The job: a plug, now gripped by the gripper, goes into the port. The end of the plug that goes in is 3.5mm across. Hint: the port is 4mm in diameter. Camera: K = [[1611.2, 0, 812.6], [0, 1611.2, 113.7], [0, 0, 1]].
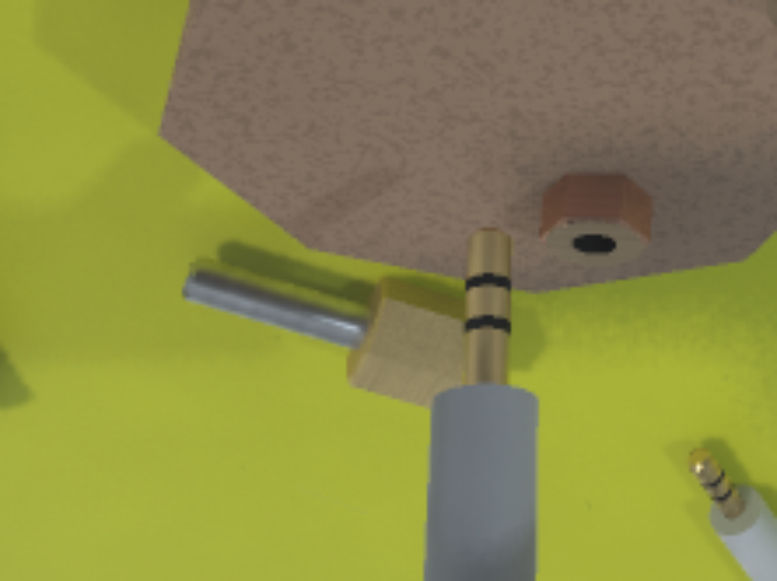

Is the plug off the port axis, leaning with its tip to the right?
no
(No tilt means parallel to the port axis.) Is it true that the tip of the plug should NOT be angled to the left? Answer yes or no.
yes
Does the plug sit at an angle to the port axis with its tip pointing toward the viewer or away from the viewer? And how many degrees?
2 degrees toward
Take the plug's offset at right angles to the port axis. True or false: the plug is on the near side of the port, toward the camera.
True
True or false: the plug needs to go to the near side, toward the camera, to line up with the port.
False
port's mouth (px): [594, 244]
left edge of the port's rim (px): [572, 242]
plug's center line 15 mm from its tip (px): [484, 414]
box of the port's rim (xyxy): [572, 233, 616, 253]
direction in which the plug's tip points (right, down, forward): [-0.07, -0.87, 0.48]
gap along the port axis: 6.6 mm
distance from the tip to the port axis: 16.1 mm
